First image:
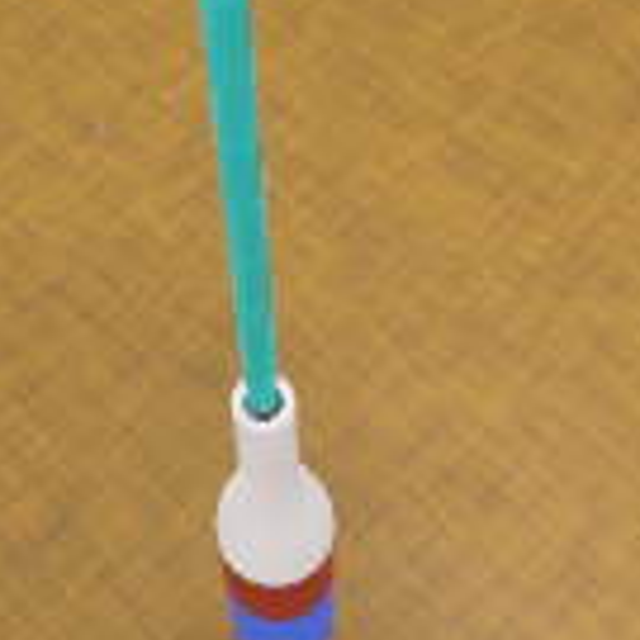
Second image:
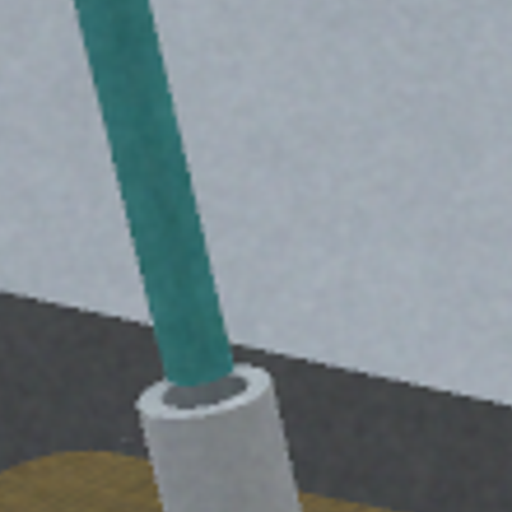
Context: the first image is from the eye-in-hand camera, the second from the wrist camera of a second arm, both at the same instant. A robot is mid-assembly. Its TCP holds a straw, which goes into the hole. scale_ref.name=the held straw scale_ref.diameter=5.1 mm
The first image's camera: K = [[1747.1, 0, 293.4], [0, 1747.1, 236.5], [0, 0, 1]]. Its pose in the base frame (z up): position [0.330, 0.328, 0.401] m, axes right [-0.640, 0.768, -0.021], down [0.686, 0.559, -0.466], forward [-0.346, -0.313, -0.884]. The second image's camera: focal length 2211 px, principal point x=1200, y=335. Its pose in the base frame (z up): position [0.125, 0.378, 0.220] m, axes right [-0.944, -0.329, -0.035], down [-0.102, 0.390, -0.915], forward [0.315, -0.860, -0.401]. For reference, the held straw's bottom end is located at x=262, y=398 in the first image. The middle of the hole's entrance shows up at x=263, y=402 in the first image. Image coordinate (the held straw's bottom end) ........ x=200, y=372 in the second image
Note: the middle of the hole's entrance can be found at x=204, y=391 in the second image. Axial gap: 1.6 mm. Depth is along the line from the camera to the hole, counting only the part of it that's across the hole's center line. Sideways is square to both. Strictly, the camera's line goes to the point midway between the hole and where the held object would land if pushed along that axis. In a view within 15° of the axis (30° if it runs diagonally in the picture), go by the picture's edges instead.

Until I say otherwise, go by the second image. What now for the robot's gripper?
It's lined up and straight, so guide it straight in.
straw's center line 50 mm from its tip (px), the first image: x=248, y=250
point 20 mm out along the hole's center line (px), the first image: x=258, y=349
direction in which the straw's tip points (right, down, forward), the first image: [0.02, 0.47, 0.88]
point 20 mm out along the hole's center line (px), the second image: x=148, y=154
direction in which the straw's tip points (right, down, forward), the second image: [0.04, 0.92, 0.40]
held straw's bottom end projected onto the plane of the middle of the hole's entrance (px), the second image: x=204, y=391
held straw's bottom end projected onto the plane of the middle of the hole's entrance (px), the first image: x=263, y=402

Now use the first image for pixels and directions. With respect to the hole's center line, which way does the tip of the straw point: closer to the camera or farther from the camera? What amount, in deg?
0°
